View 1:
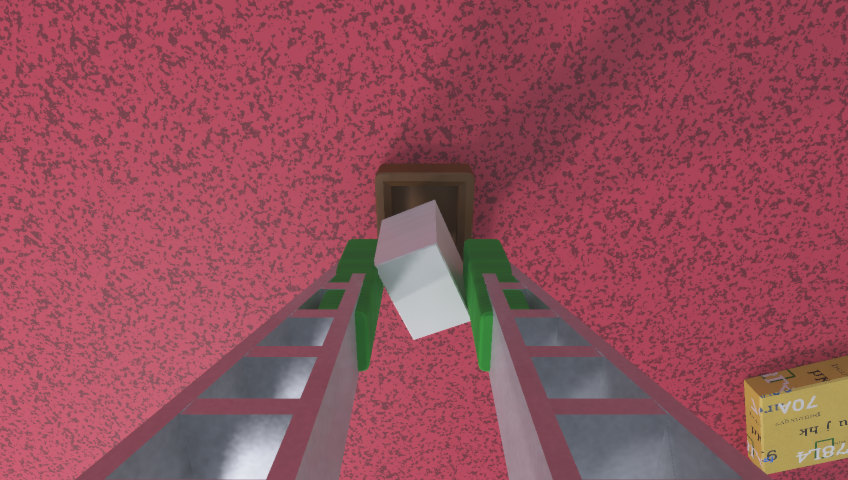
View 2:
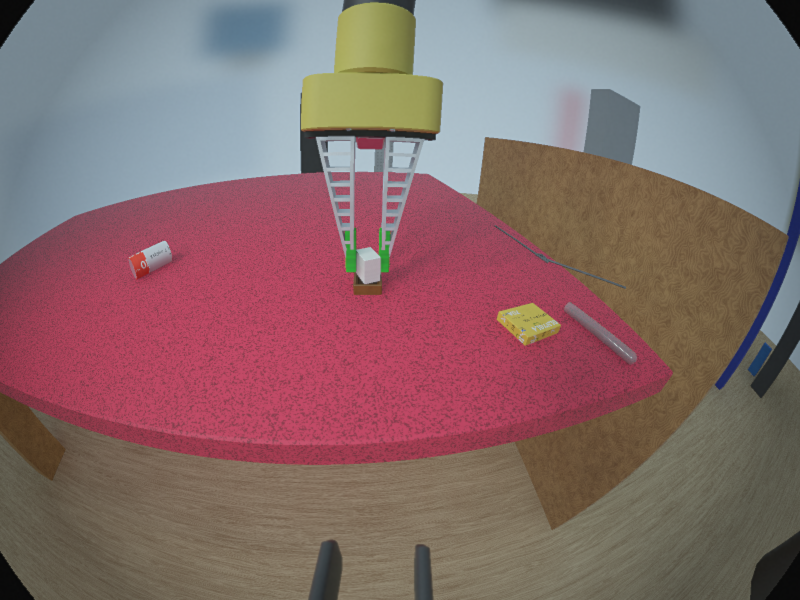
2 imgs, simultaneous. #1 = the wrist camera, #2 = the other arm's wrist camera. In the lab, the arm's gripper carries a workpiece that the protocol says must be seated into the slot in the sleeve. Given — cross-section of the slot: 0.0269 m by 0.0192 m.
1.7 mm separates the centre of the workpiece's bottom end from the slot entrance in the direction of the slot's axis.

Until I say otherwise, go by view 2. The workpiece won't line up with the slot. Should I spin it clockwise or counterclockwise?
Spin it 23.0° clockwise.

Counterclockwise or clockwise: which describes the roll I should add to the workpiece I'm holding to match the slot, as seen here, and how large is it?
Clockwise, 23.0°.

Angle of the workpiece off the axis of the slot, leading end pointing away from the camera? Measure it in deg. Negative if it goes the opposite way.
+4.1

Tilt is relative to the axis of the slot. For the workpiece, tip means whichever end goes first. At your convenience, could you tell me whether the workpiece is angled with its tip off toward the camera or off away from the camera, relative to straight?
Away

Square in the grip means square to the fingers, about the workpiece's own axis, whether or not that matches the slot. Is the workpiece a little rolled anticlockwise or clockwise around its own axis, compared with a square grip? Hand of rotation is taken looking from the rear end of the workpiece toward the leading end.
Anticlockwise

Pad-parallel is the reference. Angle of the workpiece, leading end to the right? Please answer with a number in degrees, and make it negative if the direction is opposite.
+0.2

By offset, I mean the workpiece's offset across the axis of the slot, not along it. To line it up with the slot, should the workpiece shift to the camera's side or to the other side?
the other side
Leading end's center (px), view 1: (424, 244)
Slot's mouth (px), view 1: (424, 232)
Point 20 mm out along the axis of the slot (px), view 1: (424, 263)
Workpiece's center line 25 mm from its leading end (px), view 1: (424, 292)
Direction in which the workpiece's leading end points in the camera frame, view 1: [0.00, -0.46, 0.89]
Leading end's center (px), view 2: (367, 276)
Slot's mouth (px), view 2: (367, 276)
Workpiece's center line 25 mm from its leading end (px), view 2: (367, 254)
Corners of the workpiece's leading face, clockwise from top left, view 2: (355, 272), (370, 269), (380, 280), (364, 284)
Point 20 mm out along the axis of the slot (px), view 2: (367, 258)
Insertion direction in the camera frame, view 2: [-0.05, 0.85, 0.53]
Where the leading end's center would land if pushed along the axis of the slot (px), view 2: (367, 278)
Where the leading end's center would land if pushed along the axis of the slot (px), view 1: (424, 241)

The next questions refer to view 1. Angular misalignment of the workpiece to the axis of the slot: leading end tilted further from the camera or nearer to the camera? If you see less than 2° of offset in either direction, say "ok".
Nearer

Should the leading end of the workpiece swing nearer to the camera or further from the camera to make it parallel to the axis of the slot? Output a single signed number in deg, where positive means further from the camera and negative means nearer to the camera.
+4.1
